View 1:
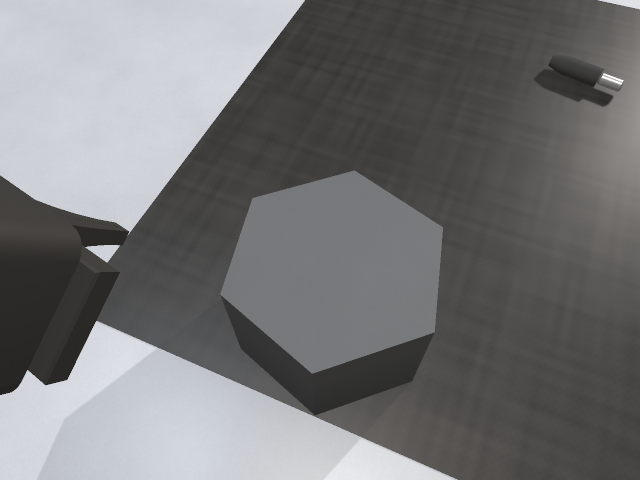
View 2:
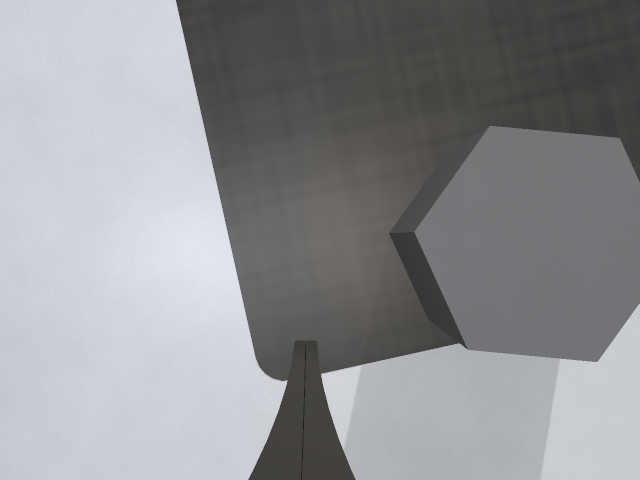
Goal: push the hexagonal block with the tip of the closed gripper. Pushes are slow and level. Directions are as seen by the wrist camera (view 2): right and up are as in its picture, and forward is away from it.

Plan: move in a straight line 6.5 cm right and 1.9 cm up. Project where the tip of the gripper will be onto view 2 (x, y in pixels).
(539, 277)

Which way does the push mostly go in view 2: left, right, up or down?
right

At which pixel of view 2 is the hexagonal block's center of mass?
(508, 243)

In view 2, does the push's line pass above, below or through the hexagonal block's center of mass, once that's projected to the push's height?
Below it

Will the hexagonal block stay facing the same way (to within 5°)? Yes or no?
No

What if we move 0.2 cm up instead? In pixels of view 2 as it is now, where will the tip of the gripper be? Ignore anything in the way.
(306, 339)
